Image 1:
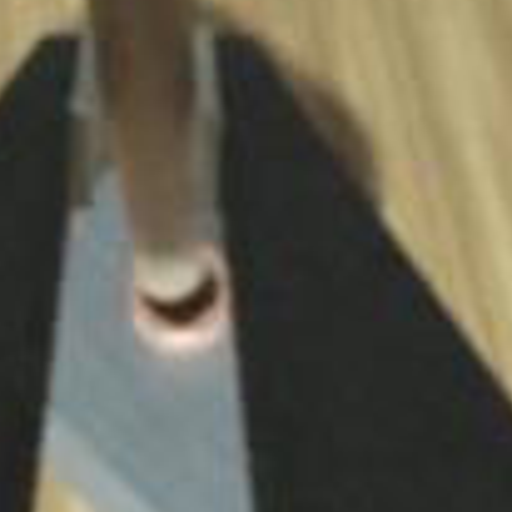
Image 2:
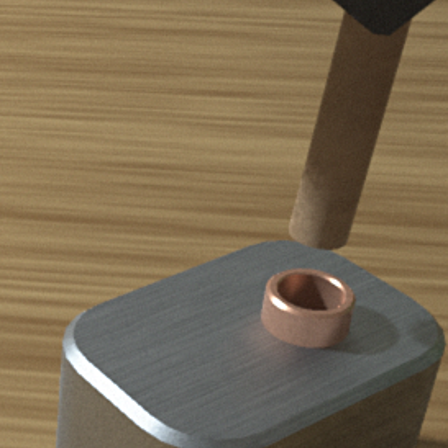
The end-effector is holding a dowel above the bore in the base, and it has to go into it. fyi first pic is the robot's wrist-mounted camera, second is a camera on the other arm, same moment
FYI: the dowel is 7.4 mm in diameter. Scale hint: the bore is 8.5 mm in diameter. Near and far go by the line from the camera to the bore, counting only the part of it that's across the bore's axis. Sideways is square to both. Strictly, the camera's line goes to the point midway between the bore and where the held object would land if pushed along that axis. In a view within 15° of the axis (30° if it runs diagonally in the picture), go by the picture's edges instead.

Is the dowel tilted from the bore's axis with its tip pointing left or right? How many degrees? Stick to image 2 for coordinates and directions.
3 degrees left
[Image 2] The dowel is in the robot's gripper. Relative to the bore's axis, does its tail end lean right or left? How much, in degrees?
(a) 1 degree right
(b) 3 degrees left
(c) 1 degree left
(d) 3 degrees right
d
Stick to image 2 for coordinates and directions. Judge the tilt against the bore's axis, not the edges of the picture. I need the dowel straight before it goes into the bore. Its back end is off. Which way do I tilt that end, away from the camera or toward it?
Toward the camera.
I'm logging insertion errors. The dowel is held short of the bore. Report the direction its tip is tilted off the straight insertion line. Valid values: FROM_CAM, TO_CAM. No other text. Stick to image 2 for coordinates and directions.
TO_CAM
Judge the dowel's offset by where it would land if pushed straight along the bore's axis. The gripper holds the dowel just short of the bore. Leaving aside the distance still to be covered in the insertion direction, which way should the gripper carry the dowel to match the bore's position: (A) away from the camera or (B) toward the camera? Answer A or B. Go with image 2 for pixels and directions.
B
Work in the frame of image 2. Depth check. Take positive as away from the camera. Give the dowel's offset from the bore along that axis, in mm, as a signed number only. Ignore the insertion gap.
+1
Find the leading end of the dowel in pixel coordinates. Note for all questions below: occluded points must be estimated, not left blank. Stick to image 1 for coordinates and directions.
(168, 263)
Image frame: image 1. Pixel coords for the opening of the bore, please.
(180, 284)
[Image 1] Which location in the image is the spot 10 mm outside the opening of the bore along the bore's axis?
(179, 251)
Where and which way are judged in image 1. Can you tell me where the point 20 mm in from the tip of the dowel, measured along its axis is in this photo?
(157, 174)
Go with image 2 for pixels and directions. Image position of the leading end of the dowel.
(317, 234)
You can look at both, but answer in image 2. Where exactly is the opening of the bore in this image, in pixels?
(311, 290)
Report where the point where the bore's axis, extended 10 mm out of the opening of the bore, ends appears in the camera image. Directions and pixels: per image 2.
(324, 226)
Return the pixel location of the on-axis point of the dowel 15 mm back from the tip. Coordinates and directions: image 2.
(346, 129)
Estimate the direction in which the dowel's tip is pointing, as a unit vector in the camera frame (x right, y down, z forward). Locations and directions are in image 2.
[-0.05, 0.84, 0.54]
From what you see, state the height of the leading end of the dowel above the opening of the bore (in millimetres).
8
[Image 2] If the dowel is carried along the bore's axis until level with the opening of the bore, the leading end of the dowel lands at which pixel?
(307, 285)
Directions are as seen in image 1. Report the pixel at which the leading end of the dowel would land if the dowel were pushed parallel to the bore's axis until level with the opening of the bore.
(169, 289)
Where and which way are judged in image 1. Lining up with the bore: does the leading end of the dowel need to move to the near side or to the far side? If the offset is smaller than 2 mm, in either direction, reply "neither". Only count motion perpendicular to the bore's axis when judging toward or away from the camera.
neither
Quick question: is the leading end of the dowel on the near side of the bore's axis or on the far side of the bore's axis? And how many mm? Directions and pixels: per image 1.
0 mm
